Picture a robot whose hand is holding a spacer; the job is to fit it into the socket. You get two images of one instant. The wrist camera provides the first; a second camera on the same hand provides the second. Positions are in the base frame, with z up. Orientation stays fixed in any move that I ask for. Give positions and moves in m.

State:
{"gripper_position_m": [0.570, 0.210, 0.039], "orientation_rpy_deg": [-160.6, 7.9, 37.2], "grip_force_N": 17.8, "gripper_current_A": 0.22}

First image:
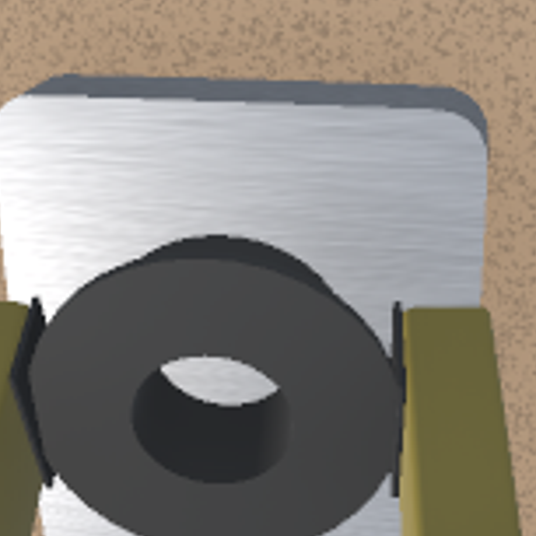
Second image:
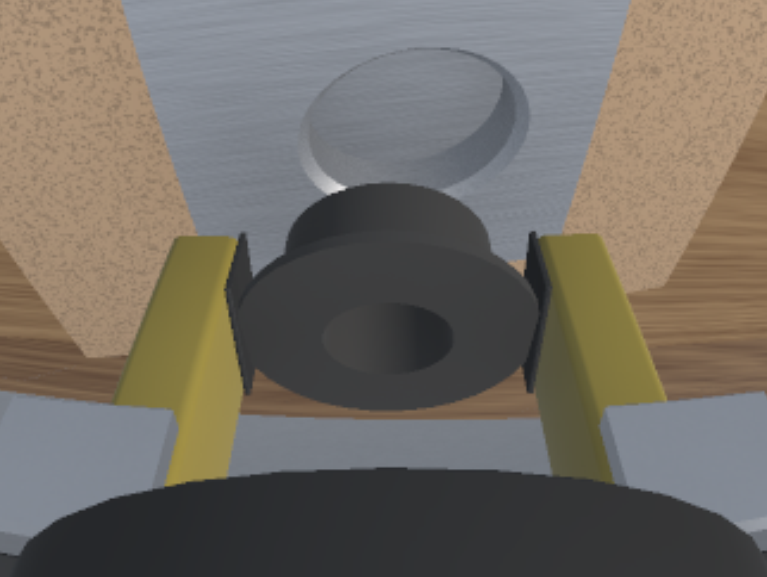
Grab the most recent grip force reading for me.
17.8 N
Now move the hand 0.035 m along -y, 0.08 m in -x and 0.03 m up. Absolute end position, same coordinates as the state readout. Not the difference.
[0.490, 0.175, 0.069]
